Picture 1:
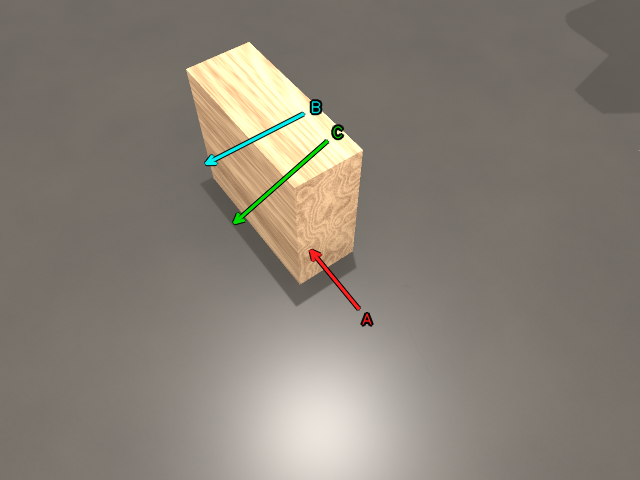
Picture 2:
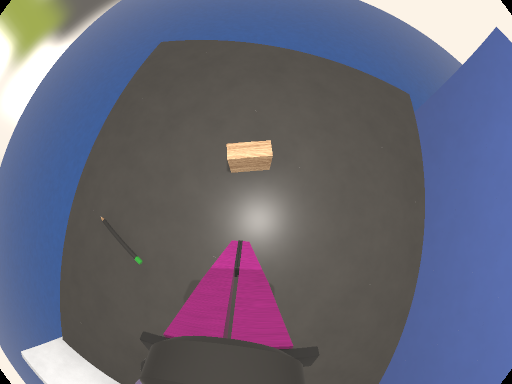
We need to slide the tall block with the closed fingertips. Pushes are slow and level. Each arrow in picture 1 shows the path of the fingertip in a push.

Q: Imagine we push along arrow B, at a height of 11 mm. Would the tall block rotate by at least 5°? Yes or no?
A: Yes
